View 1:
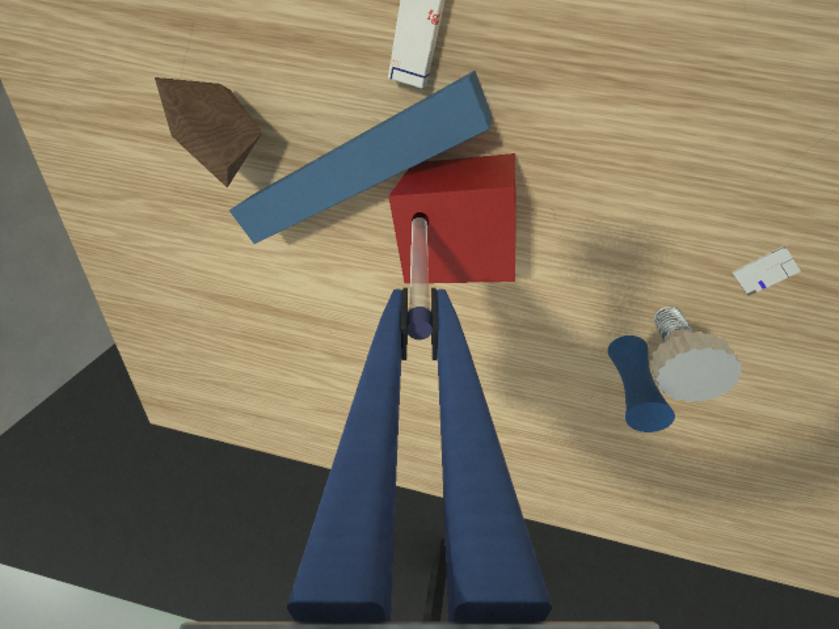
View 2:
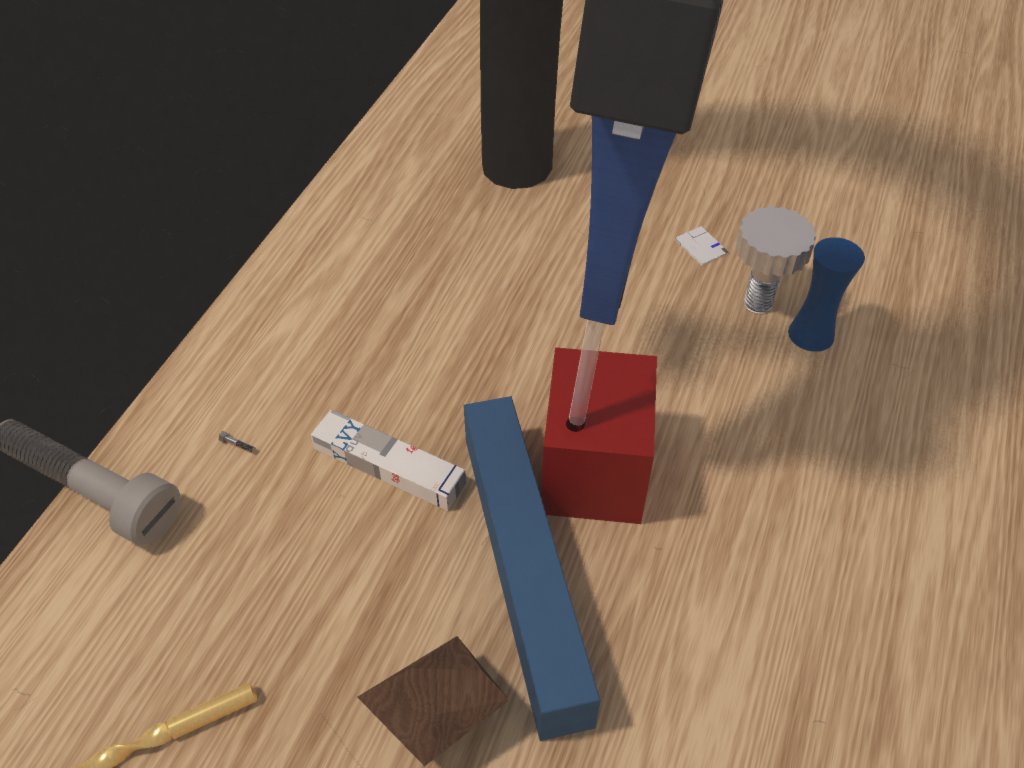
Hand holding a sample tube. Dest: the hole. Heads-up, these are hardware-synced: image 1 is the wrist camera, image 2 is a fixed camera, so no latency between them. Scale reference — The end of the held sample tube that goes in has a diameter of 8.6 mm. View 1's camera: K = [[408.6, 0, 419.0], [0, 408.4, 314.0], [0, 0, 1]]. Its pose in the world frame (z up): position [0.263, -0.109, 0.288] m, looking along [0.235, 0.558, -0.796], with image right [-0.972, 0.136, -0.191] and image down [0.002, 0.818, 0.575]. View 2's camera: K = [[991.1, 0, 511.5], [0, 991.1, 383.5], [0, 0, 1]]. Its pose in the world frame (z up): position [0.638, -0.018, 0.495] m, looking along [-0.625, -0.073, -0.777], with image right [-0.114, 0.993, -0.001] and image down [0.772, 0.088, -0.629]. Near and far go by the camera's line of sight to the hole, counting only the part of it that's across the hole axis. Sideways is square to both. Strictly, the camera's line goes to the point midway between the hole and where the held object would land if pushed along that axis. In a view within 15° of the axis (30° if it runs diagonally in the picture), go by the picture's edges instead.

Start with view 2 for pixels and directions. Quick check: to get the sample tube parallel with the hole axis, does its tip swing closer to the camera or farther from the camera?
Farther

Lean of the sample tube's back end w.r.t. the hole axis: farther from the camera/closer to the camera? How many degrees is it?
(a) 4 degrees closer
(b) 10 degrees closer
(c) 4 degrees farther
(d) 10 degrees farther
d

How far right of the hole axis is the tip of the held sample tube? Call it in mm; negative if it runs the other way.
0.5
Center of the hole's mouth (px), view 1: (420, 220)
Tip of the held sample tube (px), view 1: (419, 223)
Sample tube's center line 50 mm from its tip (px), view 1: (419, 271)
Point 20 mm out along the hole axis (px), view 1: (413, 234)
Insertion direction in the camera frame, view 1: [0.19, -0.57, 0.80]
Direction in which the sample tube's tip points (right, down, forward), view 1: [0.00, -0.63, 0.78]
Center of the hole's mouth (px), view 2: (575, 424)
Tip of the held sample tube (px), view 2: (576, 420)
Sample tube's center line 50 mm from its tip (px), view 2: (590, 348)
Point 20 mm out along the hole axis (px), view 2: (577, 401)
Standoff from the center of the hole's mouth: 3.4 mm
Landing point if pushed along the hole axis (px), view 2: (576, 424)
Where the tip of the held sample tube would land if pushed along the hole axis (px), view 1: (420, 221)

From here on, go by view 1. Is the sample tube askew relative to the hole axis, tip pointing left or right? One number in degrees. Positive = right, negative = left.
-11
